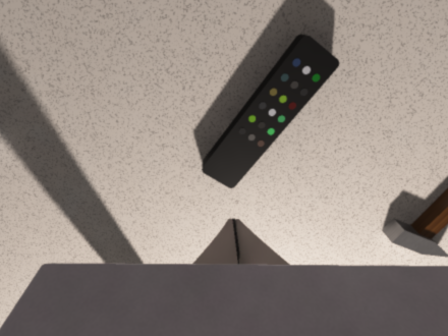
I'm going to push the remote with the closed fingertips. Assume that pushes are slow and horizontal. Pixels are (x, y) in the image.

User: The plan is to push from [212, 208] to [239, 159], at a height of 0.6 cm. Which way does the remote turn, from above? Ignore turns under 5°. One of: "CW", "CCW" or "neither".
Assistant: neither
